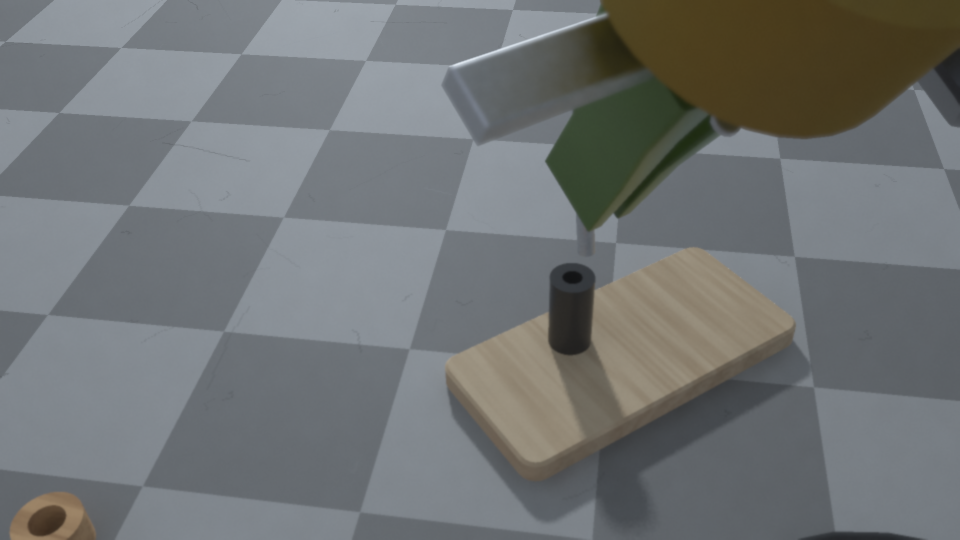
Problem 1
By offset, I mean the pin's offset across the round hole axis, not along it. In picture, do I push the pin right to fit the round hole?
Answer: No

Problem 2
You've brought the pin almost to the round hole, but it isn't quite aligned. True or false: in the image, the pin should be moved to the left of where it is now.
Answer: True

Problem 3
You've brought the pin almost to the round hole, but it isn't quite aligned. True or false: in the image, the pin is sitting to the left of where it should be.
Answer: False

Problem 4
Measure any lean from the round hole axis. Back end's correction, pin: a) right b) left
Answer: a

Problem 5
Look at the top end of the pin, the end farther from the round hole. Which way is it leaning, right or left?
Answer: Left

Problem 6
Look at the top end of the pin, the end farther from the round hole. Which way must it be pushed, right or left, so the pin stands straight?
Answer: Right

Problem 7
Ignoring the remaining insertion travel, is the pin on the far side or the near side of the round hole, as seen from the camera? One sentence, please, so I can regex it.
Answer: It is on the near side.

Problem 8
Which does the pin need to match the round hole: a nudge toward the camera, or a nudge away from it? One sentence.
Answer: It needs a nudge away from the camera.

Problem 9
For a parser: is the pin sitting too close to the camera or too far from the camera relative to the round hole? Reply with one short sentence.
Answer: It is too close to the camera.

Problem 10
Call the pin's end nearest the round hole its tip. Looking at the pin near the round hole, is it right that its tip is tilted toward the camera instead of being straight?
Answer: Yes

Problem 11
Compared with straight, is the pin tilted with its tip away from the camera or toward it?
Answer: It's tilted with its tip toward the camera.
